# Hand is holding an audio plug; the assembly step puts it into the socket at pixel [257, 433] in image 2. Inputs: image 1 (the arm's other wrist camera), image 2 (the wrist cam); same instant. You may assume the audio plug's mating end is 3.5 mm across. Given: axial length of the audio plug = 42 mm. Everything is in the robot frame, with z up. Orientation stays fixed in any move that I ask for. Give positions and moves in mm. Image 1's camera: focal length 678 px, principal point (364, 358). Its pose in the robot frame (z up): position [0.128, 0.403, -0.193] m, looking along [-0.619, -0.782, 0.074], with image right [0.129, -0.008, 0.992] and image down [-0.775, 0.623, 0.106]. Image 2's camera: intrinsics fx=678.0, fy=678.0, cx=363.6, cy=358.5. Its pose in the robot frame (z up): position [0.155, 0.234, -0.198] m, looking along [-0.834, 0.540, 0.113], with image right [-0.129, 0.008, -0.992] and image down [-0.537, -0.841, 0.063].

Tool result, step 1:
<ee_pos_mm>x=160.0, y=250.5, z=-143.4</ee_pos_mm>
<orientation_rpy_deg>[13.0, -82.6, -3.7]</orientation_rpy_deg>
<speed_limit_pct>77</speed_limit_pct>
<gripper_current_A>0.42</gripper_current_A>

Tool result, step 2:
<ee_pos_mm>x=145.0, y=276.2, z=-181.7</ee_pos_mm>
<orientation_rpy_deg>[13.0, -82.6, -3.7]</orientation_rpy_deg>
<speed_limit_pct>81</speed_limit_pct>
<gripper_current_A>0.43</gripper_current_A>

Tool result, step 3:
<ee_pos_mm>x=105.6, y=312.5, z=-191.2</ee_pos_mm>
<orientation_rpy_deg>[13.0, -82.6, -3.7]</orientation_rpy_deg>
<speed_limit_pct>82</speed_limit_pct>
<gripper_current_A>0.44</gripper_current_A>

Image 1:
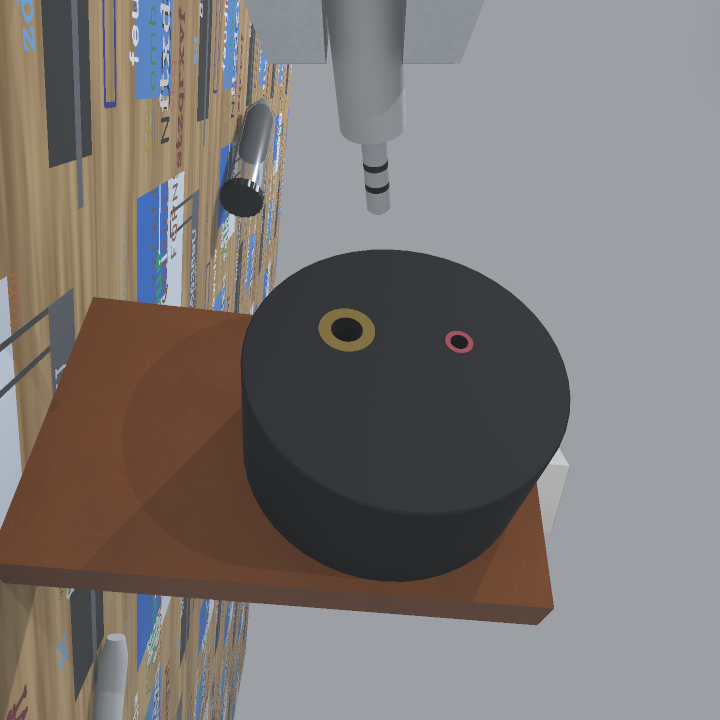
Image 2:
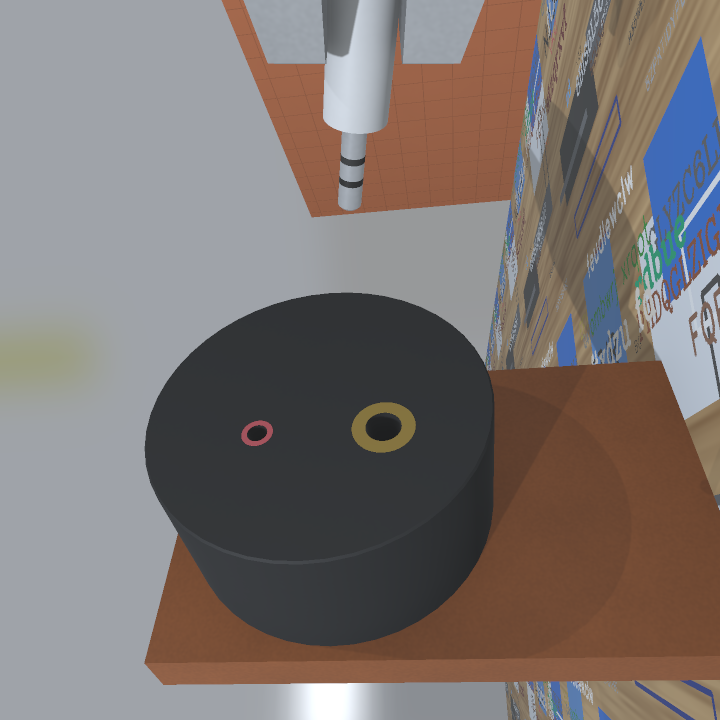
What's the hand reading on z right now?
-191.2 mm

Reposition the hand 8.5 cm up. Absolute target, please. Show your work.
Now at x=105.6, y=312.5, z=-191.2
Move by x=0.0, y=0.0, z=85.0
x: 105.6 + 0.0 = 105.6
y: 312.5 + 0.0 = 312.5
z: -191.2 + 85.0 = -106.2
Answer: x=105.6, y=312.5, z=-106.2
